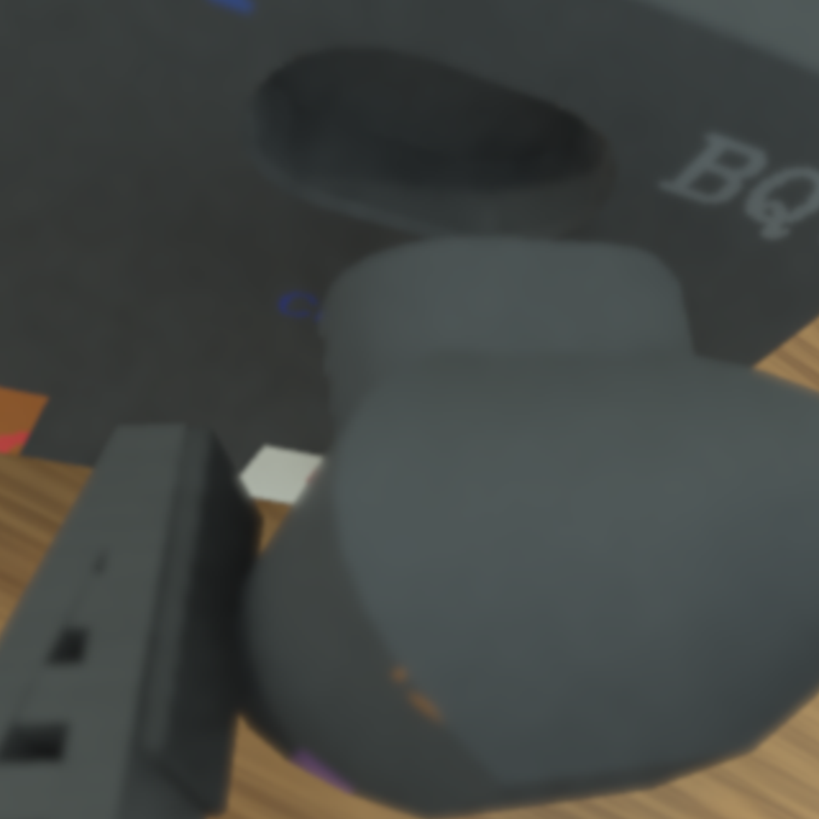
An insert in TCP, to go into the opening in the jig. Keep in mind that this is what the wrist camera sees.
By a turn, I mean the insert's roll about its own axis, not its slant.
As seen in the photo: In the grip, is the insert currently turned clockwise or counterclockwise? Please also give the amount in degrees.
27° clockwise
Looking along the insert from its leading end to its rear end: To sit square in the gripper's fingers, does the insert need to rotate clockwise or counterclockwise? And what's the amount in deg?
27° clockwise
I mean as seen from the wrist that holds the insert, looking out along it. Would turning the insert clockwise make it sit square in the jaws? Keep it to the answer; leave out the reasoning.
no
